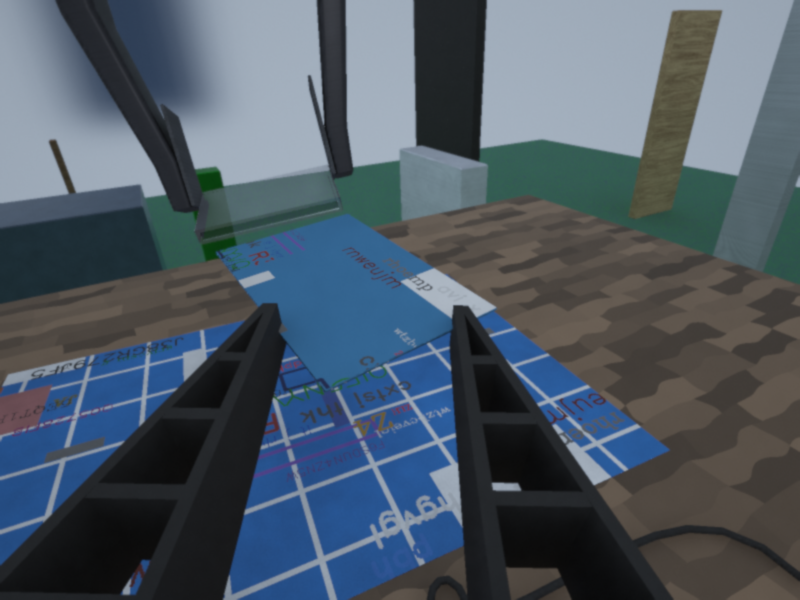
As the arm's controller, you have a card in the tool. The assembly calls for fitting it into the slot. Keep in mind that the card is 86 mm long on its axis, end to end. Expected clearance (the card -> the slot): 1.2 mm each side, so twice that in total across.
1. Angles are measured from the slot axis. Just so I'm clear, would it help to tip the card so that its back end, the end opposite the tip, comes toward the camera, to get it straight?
No

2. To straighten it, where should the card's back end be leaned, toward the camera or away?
It should be leaned away from the camera.

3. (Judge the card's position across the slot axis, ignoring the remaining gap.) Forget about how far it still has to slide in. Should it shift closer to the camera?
No

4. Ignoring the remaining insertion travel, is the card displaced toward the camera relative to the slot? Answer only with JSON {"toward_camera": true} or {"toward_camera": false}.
{"toward_camera": true}

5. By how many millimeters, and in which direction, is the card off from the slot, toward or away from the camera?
2 mm toward the camera

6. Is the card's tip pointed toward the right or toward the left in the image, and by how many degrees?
Toward the left, 20°

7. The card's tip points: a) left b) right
a

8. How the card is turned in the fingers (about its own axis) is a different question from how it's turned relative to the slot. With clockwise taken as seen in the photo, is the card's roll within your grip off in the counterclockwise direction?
Yes

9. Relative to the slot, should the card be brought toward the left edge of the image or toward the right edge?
It should be brought toward the left edge.

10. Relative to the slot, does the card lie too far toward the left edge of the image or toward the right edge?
It lies too far toward the right edge.

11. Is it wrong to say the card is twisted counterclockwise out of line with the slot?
Yes

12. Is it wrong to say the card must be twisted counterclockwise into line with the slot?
No
